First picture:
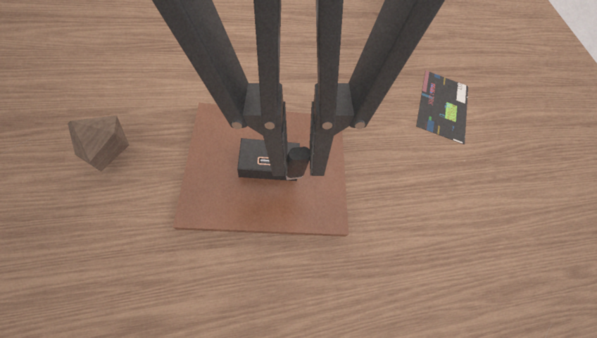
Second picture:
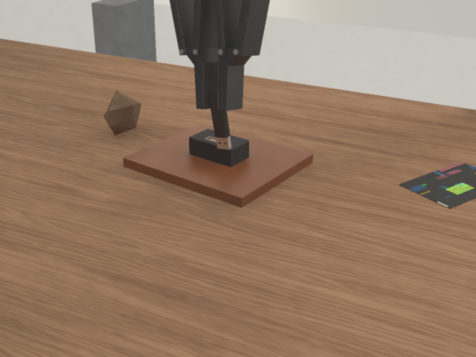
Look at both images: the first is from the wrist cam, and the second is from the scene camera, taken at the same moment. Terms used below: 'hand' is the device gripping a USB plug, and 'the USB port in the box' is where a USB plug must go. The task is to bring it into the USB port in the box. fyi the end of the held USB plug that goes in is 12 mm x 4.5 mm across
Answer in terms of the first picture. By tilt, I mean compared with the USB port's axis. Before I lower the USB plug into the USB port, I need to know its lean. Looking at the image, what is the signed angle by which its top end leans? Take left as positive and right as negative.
3°

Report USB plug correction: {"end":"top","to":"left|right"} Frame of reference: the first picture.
{"end":"top","to":"right"}

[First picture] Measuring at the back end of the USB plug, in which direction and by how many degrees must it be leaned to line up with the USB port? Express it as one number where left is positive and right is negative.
-3°

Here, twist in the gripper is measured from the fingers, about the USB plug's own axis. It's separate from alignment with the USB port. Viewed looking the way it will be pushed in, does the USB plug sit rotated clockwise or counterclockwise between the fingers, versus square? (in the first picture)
counterclockwise

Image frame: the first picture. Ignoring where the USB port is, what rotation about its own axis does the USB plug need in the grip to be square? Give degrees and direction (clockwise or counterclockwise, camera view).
8° clockwise

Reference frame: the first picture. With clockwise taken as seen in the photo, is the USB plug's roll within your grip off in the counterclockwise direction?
Yes

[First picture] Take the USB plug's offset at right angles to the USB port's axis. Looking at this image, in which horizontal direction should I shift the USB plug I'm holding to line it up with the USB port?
To the left.

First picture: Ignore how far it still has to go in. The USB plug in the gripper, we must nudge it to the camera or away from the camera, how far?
Away from the camera, 8.3 mm.

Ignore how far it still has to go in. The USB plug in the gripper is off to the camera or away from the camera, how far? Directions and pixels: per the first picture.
To the camera, 8.3 mm.

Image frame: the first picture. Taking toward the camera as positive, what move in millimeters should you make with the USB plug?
-8.3 mm

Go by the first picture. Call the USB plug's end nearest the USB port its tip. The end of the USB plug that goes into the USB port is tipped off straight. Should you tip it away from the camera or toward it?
toward

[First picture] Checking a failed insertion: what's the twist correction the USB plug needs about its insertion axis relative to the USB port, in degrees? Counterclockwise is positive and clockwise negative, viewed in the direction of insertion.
-10°
